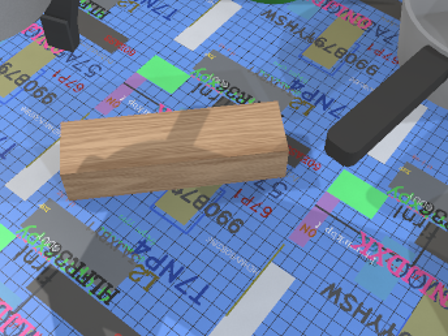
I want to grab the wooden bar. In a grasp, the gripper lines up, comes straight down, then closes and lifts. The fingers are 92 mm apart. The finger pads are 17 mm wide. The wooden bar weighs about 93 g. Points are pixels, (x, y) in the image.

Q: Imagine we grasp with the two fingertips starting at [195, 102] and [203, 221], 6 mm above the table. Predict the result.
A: It's held firmly, and lifts cleanly.
